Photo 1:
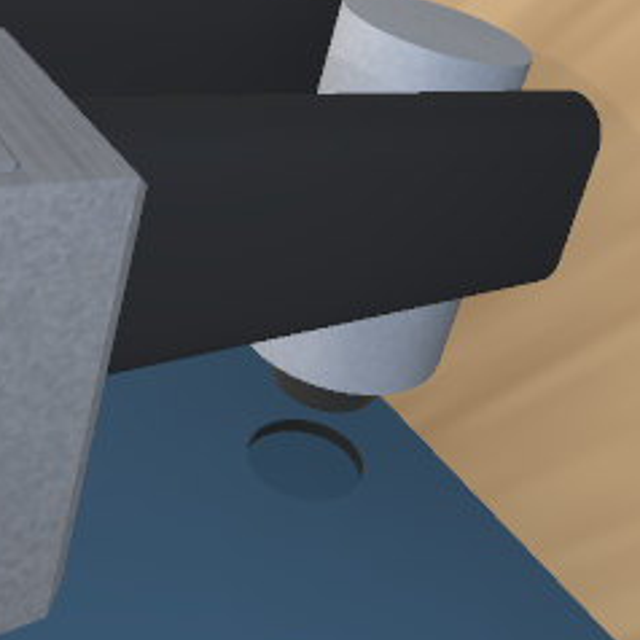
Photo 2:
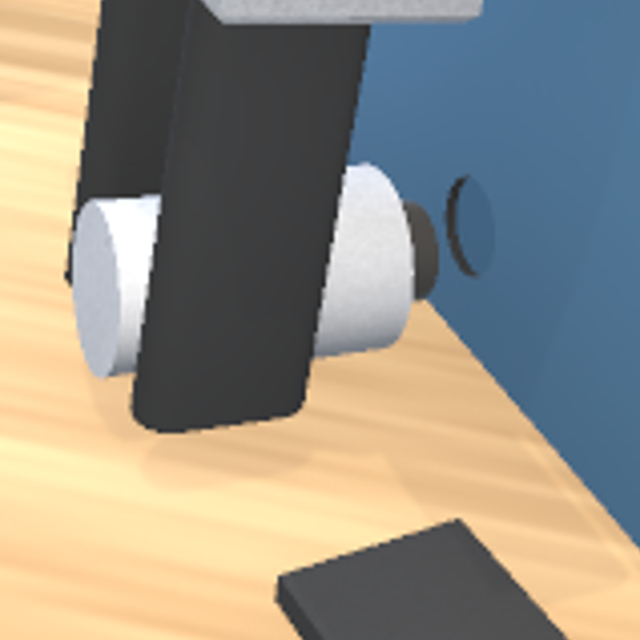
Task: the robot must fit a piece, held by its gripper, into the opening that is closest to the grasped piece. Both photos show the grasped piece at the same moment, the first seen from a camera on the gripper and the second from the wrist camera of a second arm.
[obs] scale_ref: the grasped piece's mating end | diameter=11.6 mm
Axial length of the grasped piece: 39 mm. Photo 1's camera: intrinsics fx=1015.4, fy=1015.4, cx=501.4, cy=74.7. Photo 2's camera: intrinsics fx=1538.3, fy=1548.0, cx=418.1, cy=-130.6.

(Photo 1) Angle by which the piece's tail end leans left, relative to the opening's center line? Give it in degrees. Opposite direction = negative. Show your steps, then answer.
Tip at (325, 377)
30 mm back along its center line: (411, 113)
If it were straight, that would be at (410, 112)
The difference has a component of 1.1 px right
At about 10.58 px/mm, that's 1.1 / 10.58 = 0.1 mm
Its tail end leans asin(0.1 / 30) = 0° that way
Final answer: 0
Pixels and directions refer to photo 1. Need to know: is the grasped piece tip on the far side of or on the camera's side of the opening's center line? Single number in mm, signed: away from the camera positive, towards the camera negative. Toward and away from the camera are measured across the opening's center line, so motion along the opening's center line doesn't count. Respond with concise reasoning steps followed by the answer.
Photo 1: tip at (325, 377), opening at (306, 458)
Photo 2: tip at (416, 250), opening at (469, 226)
Let g be the gap along the axis, d the offset away from photo 1's camera, and s the offset to the right in photo 1
s ≈ -0.6 mm
In photo 1 it looks 7.8 mm out along the axis: 0.79 g + 0.61 d = 7.8
In photo 2 it looks 2.0 mm across the axis (down is positive): 0.97 d + 0.24 s = 2.0
Solving: g = 8.2 mm, d = 2.2 mm
Final answer: 2.2
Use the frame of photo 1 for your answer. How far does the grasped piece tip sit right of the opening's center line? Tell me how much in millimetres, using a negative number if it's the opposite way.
-0.6
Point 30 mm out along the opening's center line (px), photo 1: (389, 199)
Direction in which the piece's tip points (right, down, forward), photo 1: [-0.32, 0.91, 0.26]
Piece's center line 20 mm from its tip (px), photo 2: (259, 269)
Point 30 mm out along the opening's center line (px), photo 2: (239, 253)
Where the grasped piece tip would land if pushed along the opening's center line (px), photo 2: (476, 243)
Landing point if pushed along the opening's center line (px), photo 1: (304, 443)
